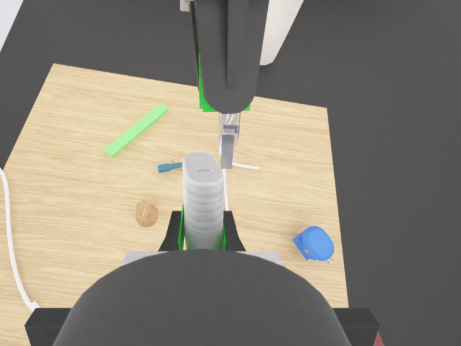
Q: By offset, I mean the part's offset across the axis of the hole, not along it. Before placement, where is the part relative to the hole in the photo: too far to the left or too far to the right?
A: It's too far to the right.
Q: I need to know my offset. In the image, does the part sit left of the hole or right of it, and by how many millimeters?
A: Right of it, 9 mm
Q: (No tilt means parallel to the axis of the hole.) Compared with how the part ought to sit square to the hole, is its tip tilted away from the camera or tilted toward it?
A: Away from the camera
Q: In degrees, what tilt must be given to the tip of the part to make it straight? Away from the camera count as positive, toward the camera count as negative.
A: -7°
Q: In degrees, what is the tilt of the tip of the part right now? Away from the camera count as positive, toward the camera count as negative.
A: +7°
